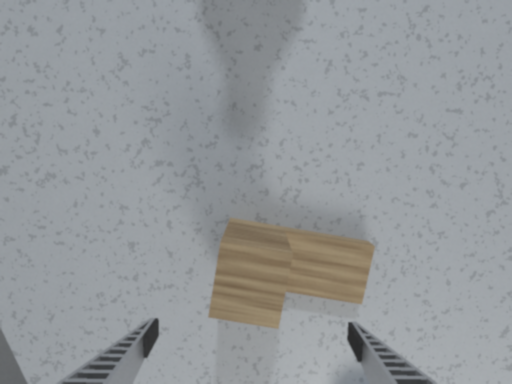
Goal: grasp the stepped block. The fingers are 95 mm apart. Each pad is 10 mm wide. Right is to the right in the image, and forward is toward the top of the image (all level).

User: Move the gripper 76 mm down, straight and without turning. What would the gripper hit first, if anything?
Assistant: Nothing

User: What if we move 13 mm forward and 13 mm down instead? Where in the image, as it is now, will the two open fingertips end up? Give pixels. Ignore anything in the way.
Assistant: [165, 290] and [341, 293]

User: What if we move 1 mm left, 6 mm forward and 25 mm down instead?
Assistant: [170, 293] and [333, 296]

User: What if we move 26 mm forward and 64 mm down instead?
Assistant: [185, 241] and [322, 244]

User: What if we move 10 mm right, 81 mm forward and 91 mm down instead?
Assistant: [205, 160] and [330, 163]
